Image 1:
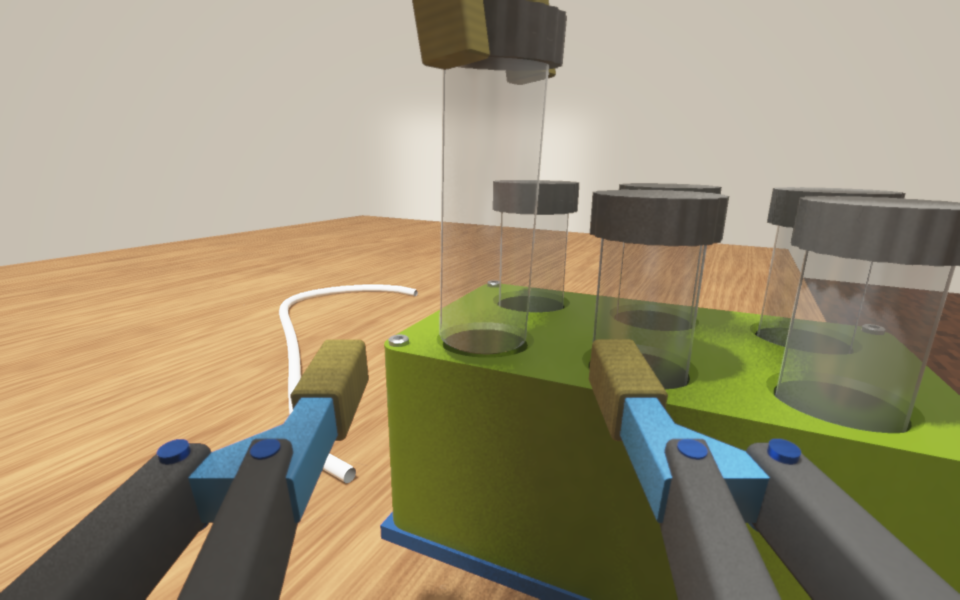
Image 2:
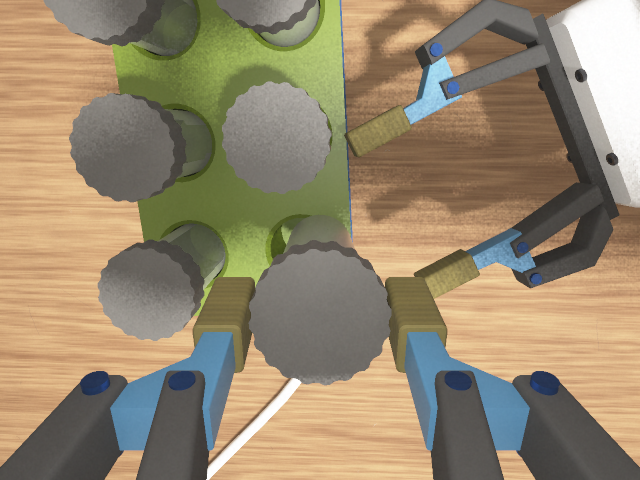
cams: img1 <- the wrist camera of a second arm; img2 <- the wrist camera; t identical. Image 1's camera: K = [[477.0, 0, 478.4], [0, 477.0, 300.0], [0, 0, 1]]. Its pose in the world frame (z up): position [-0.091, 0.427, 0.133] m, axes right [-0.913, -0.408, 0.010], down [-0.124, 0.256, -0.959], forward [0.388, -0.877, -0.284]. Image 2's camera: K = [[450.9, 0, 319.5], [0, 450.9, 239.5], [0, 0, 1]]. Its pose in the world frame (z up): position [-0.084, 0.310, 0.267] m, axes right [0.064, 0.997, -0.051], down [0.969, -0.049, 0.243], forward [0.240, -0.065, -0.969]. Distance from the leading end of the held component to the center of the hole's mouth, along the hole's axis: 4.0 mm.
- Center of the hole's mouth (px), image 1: [485, 338]
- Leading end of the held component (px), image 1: [482, 336]
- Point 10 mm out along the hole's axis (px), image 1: [485, 309]
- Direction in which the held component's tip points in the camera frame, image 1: [-0.04, 0.93, 0.35]
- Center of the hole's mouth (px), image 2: [301, 250]
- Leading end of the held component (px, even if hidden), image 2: [320, 245]
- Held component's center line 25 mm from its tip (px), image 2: [320, 258]
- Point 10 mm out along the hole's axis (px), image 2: [299, 256]
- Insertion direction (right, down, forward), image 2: [0.05, -0.24, 0.97]
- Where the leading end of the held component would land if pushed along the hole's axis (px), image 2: [320, 243]
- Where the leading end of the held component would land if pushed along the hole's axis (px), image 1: [482, 348]
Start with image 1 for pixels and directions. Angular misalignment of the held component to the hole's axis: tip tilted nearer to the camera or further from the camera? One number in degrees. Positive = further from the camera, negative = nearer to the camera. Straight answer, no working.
4
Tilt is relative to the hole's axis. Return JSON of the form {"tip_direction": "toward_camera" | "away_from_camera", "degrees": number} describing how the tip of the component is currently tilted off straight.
{"tip_direction": "away_from_camera", "degrees": 4}
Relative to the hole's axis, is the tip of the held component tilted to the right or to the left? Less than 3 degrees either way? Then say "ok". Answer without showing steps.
ok
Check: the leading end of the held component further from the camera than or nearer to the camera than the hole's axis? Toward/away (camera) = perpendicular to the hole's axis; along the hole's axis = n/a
Nearer
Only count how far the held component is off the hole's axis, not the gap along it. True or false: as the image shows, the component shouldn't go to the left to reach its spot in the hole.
True
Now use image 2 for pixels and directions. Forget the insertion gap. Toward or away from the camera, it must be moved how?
Away from the camera
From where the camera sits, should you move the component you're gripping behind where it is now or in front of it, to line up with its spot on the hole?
Behind
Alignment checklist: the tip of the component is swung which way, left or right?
left
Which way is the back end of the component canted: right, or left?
It's canted right.
